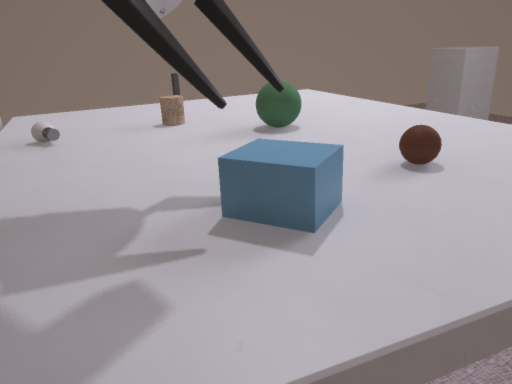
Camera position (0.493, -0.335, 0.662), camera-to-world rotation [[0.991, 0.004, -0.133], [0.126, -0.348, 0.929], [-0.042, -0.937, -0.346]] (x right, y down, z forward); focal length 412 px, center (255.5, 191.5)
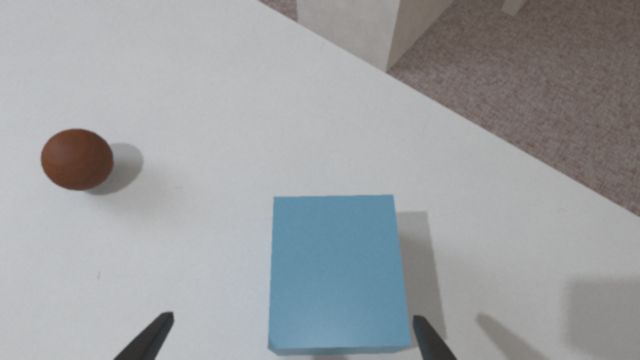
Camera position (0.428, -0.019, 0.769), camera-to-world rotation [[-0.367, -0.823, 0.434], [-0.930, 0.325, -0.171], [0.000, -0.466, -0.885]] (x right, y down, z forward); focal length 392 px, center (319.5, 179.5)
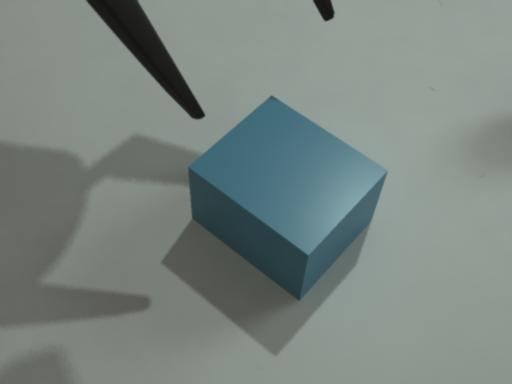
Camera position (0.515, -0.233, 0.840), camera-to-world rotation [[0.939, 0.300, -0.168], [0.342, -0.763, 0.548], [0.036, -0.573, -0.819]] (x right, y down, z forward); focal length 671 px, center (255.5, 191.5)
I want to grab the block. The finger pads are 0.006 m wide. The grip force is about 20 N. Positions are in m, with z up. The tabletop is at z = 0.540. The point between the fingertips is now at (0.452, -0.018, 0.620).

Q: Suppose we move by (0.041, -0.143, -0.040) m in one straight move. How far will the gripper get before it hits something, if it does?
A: All the way
